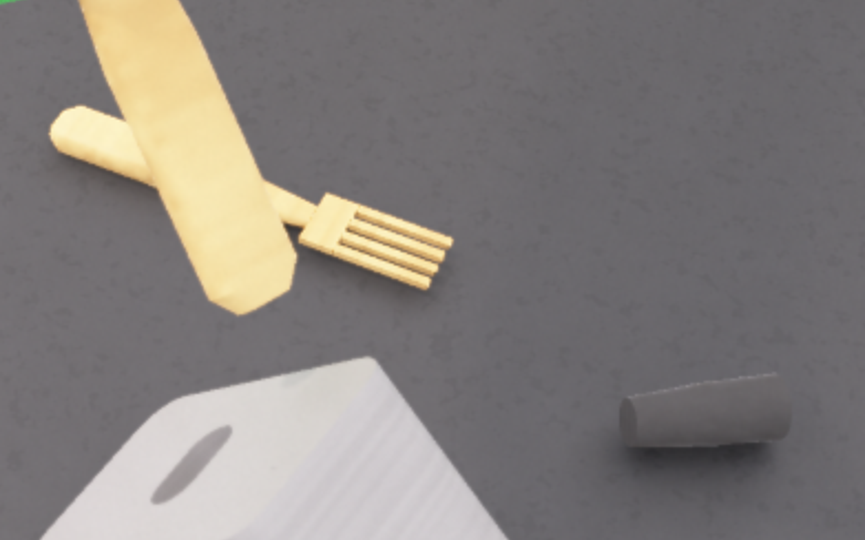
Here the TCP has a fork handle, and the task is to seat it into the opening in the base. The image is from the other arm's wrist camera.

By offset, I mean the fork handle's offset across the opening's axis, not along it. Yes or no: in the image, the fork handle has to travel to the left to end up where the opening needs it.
Yes
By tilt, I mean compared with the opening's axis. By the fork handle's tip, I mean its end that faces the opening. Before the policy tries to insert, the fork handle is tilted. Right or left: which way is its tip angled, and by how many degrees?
Left, 13 degrees
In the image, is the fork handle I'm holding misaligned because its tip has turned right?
No
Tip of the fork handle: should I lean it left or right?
Right.
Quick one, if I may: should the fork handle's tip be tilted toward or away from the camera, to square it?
Away
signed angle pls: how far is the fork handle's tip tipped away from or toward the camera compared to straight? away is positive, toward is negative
-8°
